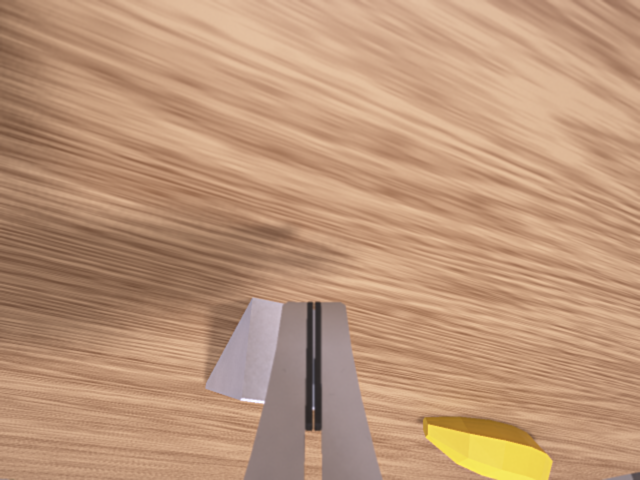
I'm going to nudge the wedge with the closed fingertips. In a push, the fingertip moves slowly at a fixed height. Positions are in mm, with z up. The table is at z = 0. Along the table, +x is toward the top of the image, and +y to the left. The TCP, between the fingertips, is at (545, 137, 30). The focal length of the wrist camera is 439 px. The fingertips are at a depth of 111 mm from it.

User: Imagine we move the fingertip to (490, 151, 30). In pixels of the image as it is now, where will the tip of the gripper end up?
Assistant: (275, 385)

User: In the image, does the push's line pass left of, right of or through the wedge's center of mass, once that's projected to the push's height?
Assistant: Through it

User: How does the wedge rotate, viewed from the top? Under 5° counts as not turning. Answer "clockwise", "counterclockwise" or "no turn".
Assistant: no turn
